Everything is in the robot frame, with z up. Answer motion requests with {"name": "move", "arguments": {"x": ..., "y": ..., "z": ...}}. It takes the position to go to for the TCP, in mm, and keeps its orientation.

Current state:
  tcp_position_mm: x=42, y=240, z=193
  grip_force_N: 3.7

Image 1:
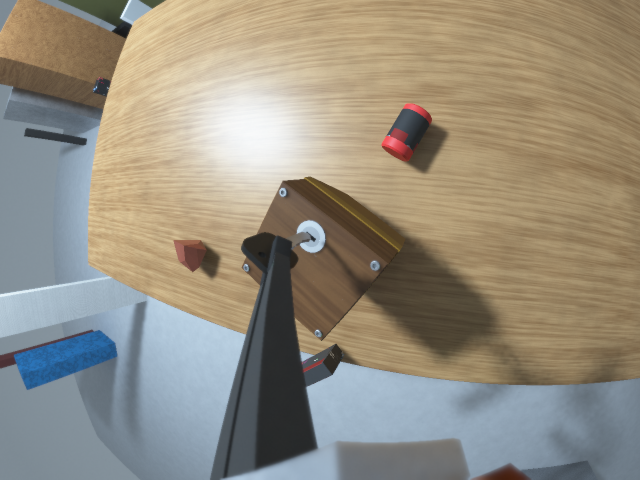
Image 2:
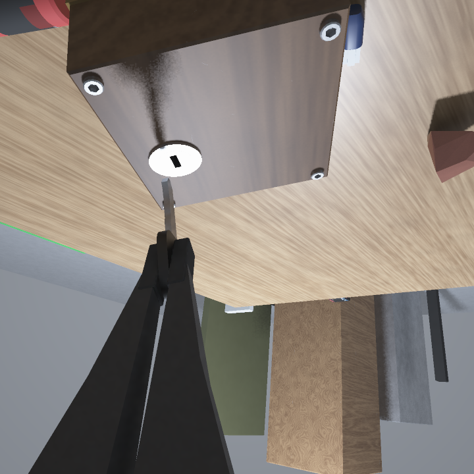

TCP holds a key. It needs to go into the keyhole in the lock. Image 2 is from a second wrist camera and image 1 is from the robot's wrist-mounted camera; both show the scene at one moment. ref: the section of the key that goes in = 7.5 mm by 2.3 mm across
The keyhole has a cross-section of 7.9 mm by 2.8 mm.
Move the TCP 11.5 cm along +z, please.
{"name": "move", "arguments": {"x": 42, "y": 240, "z": 308}}
